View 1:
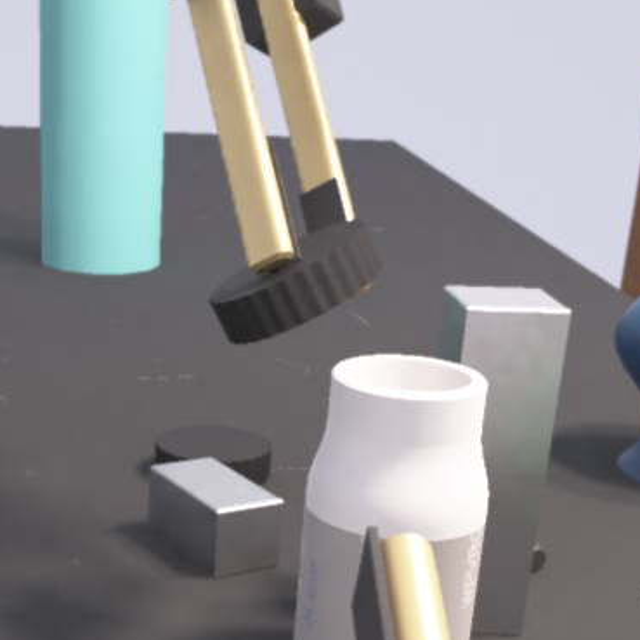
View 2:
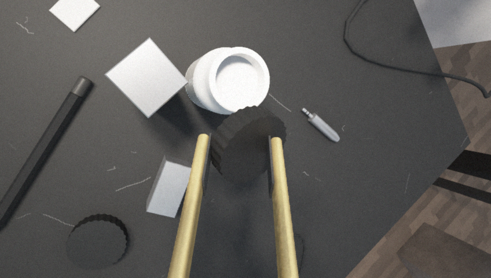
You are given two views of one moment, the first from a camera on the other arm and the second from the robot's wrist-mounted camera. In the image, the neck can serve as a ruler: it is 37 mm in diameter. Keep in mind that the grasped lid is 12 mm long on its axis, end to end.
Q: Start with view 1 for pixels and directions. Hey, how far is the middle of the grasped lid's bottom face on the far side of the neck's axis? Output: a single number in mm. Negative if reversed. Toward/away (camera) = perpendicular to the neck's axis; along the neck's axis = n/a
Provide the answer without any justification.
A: 19

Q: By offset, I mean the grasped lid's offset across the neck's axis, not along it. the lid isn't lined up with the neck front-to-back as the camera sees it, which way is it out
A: back, away from the camera

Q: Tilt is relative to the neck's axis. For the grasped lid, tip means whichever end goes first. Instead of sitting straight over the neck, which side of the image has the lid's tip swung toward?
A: Right
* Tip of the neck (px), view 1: (409, 374)
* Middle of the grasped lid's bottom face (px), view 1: (305, 302)
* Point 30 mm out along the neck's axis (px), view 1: (423, 249)
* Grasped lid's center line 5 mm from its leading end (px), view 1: (296, 284)
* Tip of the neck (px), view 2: (240, 80)
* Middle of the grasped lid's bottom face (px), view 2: (243, 140)
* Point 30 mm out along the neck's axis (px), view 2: (261, 78)
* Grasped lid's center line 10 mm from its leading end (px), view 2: (253, 150)
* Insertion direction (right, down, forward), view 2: [-0.33, -0.17, 0.93]
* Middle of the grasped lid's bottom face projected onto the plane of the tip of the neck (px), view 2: (236, 136)
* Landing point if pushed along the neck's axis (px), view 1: (301, 347)
